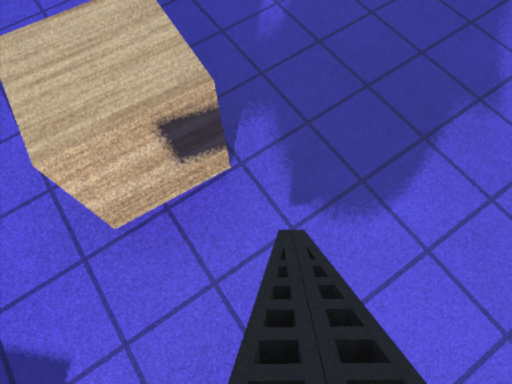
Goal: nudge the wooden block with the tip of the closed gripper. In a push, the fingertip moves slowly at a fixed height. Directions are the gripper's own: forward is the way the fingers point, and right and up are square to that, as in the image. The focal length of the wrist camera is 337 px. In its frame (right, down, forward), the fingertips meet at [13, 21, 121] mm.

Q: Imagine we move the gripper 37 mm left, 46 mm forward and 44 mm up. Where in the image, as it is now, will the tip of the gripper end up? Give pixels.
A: [198, 110]

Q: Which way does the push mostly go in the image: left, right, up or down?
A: up

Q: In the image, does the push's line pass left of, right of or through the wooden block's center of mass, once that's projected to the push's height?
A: Right of it

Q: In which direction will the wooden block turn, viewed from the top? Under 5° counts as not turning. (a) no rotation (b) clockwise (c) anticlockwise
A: c

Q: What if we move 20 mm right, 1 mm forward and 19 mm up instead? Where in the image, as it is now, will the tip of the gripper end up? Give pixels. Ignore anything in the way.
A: [349, 202]

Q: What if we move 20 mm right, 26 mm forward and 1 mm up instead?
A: [332, 215]

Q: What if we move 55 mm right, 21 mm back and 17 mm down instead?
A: [469, 329]
